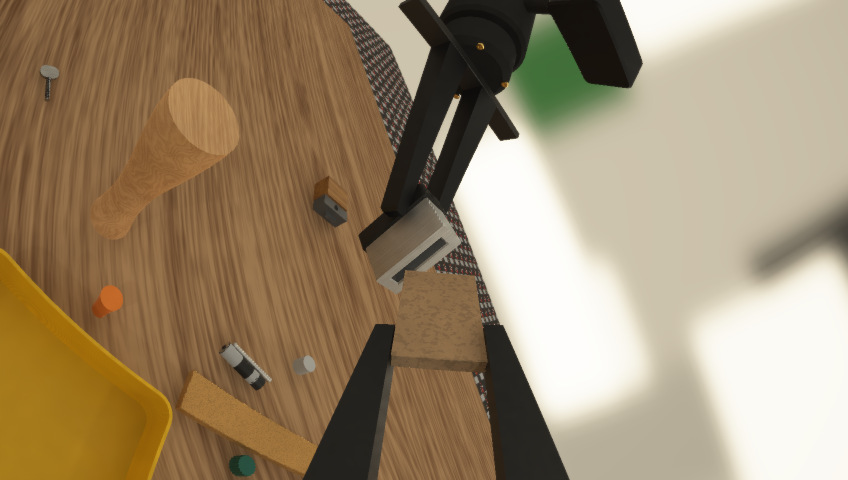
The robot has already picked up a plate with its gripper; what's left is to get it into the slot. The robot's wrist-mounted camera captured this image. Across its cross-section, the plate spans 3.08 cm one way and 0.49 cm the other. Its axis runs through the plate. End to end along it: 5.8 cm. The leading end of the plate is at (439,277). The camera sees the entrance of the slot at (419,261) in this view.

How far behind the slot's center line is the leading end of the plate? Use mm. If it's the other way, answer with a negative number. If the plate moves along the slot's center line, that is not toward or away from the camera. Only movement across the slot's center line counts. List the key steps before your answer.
Tip at (439,277), slot at (419,261)
Gap along the axis ≈ 17.2 mm
Pushed straight in, it lands at (427,253)
Its miss has a component of 4.3 px toward the viewer
Scale that way ≈ 1.46 px/mm
Offset = 4.3 / 1.46 = 2.9 mm
Answer: -2.9
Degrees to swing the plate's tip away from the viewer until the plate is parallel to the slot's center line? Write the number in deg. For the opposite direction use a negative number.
-23
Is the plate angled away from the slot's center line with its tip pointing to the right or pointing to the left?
Right
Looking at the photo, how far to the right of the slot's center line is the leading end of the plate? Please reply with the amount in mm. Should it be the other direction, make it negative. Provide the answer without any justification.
+5.2
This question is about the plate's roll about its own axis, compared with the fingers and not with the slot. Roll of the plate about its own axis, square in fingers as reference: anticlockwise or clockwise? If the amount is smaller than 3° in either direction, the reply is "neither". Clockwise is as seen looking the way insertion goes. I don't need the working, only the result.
Clockwise
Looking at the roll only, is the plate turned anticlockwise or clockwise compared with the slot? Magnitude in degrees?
43° clockwise
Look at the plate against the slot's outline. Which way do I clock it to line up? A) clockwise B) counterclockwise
B
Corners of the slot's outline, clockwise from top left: (391,278), (441,238), (447,244), (398,283)
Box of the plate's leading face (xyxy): [404, 269, 474, 285]
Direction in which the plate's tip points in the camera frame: [0.04, -0.39, 0.92]
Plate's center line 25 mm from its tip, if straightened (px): (461,319)
